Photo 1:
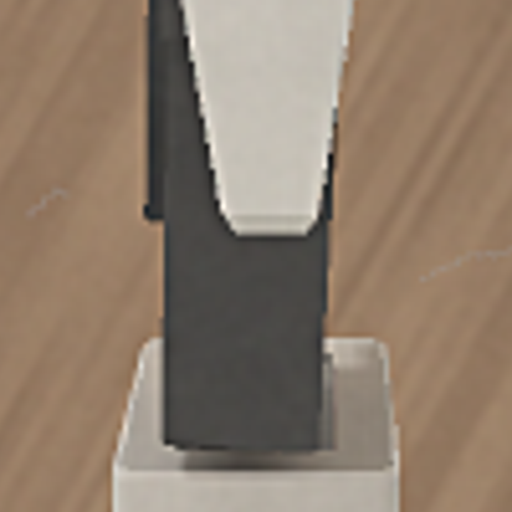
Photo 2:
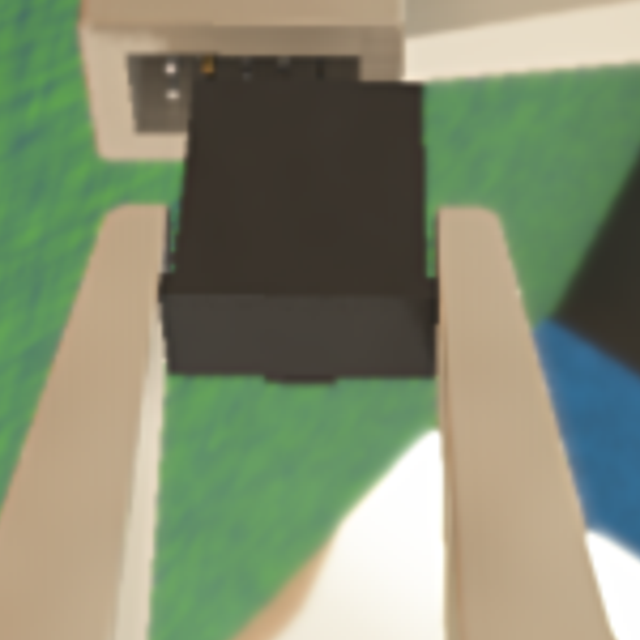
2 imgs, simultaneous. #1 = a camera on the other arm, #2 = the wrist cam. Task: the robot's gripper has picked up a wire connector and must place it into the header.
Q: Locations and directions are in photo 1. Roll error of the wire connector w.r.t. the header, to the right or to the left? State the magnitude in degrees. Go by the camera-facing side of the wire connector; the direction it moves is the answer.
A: 0°
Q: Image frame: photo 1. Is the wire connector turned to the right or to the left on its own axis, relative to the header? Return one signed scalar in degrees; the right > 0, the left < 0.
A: 0
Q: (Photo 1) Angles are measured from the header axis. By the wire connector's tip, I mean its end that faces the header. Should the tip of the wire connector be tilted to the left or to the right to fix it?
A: The tip should be tilted to the right.
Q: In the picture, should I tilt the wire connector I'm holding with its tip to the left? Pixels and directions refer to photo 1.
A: No
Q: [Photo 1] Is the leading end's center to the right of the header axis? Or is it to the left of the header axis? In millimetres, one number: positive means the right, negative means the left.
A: -1
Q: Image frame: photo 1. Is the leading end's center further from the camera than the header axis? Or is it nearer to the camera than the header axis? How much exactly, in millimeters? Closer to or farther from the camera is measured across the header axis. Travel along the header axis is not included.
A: nearer, 5 mm
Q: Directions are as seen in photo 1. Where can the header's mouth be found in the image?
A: (260, 398)
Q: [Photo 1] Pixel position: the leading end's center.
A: (244, 399)
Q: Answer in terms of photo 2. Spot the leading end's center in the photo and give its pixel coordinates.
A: (309, 117)
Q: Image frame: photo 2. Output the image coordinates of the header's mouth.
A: (245, 95)
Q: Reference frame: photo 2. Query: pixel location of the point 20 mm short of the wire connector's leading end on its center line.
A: (301, 304)
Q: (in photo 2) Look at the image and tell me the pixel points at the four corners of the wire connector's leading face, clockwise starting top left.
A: (193, 75), (424, 78), (420, 157), (200, 154)
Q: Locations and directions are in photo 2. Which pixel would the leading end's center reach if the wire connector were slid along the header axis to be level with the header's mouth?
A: (309, 102)
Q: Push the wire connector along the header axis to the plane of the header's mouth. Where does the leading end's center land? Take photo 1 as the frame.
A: (245, 427)
